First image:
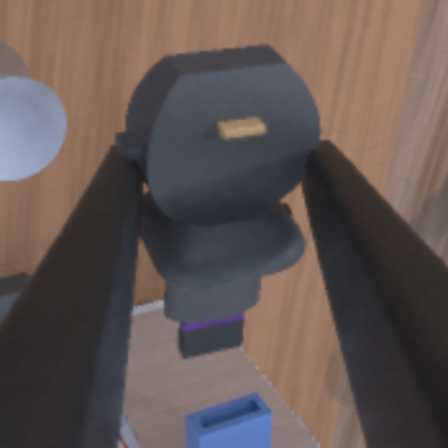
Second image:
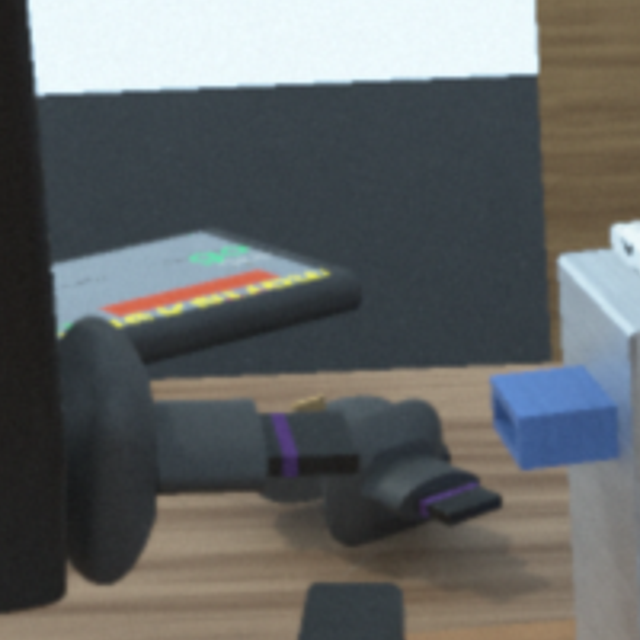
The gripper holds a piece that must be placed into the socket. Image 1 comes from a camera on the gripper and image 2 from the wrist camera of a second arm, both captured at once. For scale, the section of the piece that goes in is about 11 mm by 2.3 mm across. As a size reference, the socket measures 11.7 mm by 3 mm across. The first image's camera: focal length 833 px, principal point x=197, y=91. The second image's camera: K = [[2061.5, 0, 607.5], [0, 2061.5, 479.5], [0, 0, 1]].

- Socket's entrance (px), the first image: x=229, y=413
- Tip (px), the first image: x=210, y=348
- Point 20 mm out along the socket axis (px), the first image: x=231, y=322
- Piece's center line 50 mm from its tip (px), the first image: x=224, y=89
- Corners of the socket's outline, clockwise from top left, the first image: x=196, y=417, x=253, y=399, x=261, y=409, x=203, y=428
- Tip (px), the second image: x=351, y=441
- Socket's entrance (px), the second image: x=505, y=422
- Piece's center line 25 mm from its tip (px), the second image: x=102, y=448
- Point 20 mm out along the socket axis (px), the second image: x=320, y=445
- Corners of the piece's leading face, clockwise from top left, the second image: x=343, y=412, x=359, y=453, x=358, y=472, x=342, y=431
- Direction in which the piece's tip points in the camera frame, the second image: [0.96, -0.03, 0.28]
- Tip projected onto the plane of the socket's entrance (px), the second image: x=514, y=421
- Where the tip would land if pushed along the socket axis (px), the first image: x=208, y=428

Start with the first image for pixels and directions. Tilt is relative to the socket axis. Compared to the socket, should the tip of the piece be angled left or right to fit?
Right.

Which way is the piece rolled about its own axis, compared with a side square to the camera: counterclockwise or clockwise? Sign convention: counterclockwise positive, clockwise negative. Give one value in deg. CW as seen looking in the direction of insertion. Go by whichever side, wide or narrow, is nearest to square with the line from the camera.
22.5

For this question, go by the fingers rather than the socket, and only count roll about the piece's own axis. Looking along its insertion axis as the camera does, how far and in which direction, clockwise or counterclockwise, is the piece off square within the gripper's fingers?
It's 18.7° counterclockwise off square in the fingers.

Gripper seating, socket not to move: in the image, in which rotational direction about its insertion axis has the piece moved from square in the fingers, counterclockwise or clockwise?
Counterclockwise

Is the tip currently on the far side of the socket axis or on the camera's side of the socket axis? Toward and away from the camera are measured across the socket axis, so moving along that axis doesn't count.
Camera's side

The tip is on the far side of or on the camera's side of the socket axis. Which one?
Camera's side

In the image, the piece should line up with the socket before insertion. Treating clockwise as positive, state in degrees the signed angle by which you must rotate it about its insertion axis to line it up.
-5.2°

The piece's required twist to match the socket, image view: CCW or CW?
CCW

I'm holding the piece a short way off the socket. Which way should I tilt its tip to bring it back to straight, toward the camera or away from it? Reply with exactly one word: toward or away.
toward

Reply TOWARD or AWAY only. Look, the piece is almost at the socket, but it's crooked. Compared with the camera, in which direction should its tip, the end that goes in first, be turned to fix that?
TOWARD
